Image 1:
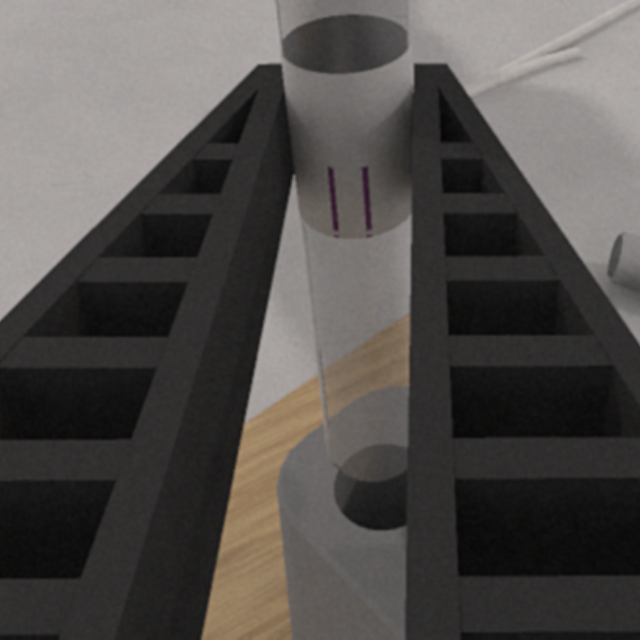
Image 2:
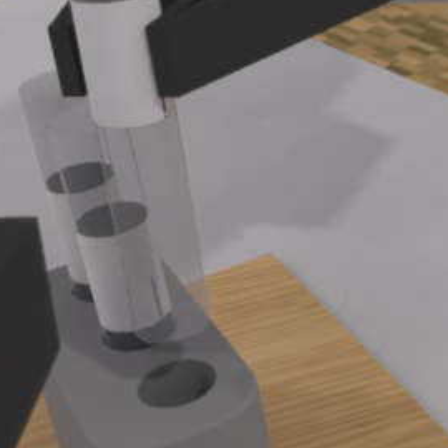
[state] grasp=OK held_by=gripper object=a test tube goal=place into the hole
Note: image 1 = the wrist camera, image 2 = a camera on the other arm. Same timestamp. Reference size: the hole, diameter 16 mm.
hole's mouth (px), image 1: (383, 485)
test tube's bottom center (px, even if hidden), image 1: (375, 441)
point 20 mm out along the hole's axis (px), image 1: (380, 390)
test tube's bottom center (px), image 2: (173, 326)
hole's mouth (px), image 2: (177, 383)
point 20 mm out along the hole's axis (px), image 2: (156, 298)
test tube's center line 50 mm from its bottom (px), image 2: (130, 88)
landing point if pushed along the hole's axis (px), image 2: (185, 376)
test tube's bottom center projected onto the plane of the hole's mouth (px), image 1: (377, 497)
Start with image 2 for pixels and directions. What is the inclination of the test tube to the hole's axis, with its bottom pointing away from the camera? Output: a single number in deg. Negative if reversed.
-2
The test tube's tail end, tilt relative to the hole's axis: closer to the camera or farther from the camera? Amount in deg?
farther, 2°
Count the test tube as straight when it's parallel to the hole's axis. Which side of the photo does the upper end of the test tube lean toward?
The right.
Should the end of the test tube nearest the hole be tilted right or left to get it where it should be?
right
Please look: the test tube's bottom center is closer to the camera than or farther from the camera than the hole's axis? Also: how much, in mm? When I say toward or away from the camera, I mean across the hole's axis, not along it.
farther, 1.4 mm
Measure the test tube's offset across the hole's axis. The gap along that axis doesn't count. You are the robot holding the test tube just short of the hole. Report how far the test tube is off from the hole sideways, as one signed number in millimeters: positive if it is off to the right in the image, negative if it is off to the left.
+1.9 mm
